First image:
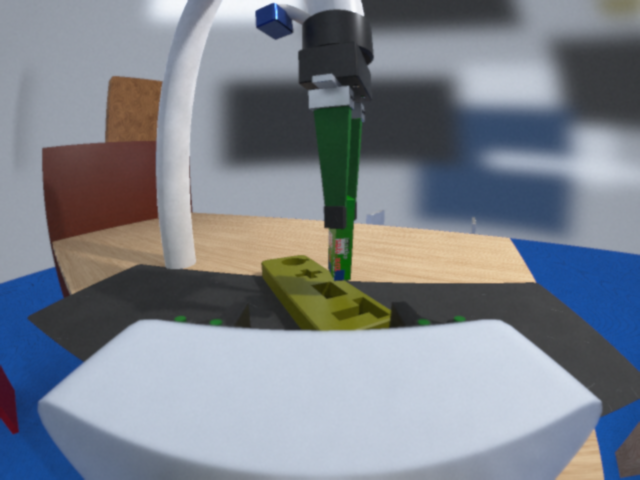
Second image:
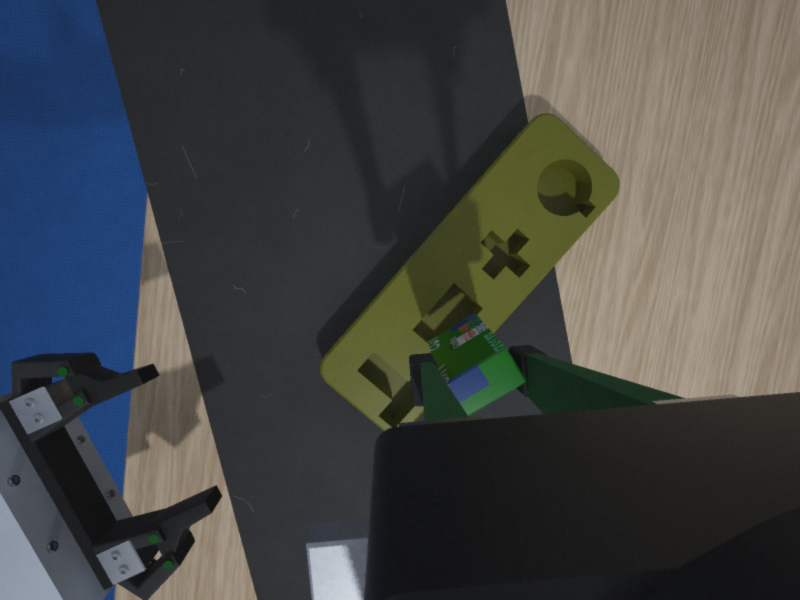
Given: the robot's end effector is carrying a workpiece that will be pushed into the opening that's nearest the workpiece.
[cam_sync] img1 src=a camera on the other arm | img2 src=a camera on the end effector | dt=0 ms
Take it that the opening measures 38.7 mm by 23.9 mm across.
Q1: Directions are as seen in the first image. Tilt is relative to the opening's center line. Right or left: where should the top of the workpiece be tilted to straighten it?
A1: left
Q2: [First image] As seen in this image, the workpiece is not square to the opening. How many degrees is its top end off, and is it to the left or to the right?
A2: 2 degrees, to the right
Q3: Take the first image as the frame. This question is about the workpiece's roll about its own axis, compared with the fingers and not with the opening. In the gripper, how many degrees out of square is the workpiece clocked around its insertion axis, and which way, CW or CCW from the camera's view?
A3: 29° CCW
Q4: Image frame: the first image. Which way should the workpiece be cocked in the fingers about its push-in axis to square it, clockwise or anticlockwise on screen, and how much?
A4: clockwise, 29°
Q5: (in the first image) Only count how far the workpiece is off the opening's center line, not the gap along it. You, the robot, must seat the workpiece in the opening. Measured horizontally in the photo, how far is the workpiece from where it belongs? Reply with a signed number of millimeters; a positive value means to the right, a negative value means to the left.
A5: +10.3 mm
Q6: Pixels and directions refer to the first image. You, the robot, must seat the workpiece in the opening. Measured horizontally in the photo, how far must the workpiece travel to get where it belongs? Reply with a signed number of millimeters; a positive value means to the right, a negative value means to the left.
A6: -10.3 mm
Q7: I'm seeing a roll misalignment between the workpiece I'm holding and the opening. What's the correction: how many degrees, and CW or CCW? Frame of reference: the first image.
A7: 16° CCW
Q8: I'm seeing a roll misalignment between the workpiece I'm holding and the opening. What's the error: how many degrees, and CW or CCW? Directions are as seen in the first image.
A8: 16° CW
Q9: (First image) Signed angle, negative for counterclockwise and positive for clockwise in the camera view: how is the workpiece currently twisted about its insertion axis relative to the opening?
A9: 16°
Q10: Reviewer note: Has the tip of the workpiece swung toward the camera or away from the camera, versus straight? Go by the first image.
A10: The tip has swung 4° away from the camera.
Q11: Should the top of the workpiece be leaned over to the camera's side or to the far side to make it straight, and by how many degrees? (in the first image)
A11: To the far side, 4 degrees.
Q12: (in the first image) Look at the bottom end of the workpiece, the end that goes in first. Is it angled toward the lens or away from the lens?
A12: away
